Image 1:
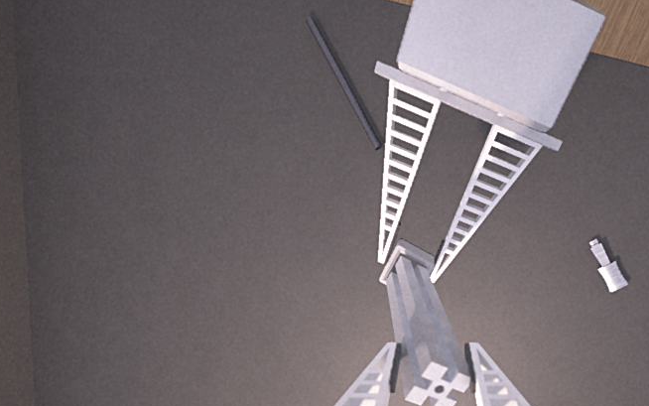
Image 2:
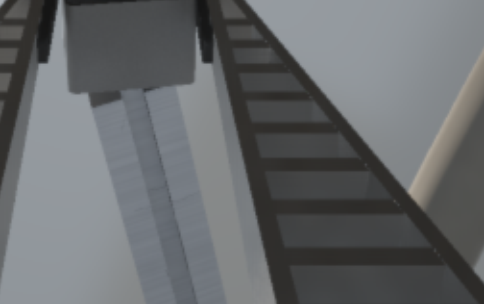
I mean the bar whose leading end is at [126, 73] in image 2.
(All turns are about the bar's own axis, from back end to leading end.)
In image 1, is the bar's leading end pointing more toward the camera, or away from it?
away
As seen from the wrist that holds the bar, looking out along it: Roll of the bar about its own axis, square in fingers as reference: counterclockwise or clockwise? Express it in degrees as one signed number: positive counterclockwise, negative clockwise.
-31.9
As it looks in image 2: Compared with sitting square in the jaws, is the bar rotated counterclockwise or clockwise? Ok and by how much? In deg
counterclockwise, 31.9°
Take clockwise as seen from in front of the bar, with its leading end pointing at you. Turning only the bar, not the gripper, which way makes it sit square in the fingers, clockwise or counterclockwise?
clockwise
